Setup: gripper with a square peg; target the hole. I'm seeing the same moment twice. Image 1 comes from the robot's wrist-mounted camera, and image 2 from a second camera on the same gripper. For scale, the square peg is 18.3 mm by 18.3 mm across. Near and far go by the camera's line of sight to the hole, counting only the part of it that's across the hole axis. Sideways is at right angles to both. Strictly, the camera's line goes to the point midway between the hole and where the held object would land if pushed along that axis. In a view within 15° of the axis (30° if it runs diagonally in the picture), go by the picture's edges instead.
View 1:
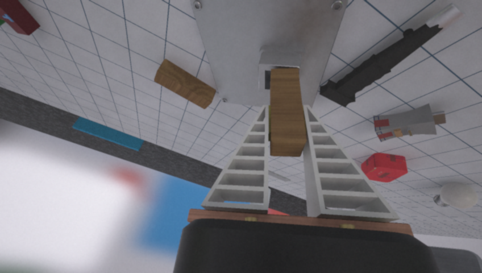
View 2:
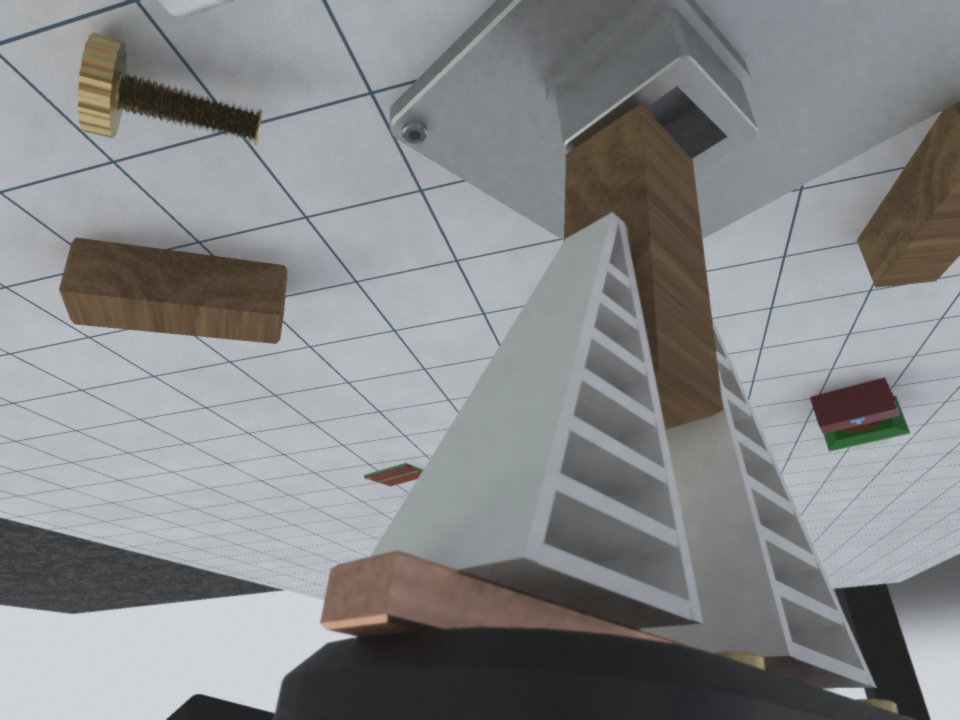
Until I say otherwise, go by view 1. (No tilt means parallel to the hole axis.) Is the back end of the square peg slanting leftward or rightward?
It slants rightward.
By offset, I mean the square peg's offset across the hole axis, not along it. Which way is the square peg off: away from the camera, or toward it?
toward
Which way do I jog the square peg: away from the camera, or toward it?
away
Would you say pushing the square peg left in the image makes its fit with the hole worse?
No
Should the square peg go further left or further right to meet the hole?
left
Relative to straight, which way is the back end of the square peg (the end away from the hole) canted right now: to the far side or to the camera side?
Camera side
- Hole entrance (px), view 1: [277, 81]
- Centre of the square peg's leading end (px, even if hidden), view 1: [283, 77]
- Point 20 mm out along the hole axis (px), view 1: [273, 101]
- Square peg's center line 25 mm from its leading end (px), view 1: [284, 103]
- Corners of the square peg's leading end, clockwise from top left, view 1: [272, 69], [296, 68], [293, 86], [271, 86]
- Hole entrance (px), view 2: [660, 140]
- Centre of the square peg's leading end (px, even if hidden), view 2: [628, 153]
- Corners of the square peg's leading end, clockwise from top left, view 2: [573, 151], [639, 106], [684, 156], [619, 194]
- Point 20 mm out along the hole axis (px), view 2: [680, 217]
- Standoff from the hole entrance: 2 mm
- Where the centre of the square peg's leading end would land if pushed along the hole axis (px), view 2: [627, 147]
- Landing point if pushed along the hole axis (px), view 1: [283, 76]
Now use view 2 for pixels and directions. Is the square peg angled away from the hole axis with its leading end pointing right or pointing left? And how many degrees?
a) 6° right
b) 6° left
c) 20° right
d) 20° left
a
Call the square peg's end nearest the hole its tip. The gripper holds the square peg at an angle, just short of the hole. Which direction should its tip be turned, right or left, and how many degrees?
Left, 6 degrees
